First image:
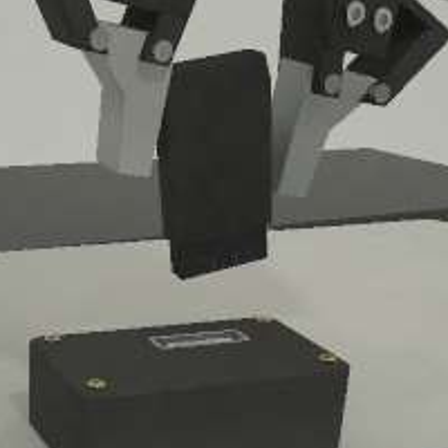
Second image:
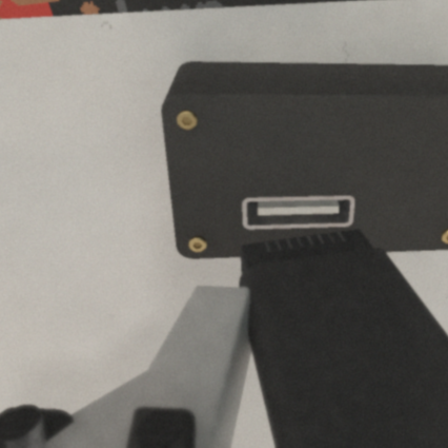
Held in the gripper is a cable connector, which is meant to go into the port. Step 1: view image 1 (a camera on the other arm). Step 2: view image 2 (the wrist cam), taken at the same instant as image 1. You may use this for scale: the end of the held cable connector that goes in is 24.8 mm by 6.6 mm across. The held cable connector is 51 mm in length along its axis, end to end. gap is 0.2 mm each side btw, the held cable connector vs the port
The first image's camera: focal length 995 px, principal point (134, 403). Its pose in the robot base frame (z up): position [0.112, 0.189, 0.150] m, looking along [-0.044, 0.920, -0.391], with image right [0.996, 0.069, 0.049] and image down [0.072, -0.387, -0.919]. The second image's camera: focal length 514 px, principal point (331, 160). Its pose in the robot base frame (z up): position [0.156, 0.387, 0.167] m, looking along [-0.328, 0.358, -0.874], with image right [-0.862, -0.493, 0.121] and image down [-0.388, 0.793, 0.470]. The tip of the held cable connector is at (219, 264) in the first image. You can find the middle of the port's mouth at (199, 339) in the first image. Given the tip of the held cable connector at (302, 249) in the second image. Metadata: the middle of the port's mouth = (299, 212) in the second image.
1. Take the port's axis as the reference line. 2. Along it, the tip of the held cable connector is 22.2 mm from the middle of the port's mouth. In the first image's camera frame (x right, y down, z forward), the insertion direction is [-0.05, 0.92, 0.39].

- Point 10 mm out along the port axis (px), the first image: (202, 303)
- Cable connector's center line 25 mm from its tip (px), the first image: (215, 171)
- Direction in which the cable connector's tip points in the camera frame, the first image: [0.08, 0.84, 0.53]
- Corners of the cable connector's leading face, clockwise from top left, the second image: (239, 244), (360, 227), (358, 255), (240, 273)
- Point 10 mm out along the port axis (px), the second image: (301, 237)
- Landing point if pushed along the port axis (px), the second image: (295, 192)
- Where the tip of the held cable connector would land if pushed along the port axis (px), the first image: (212, 345)
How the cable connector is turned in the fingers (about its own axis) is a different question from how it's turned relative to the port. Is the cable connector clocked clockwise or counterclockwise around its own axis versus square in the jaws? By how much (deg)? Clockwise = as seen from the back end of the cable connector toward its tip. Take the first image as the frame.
0°
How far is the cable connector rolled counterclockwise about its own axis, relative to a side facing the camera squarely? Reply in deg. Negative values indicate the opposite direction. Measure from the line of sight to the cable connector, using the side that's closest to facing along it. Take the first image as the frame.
+26
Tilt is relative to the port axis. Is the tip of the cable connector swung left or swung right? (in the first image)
It's swung right.
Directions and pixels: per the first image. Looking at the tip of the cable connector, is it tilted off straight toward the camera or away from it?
Away
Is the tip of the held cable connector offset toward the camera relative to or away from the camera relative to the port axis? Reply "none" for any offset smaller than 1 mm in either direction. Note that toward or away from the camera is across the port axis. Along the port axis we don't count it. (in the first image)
Toward
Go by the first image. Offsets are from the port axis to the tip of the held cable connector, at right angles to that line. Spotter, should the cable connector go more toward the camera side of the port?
No
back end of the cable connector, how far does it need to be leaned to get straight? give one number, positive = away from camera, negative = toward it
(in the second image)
+4°
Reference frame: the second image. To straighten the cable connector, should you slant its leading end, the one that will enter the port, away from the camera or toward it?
toward
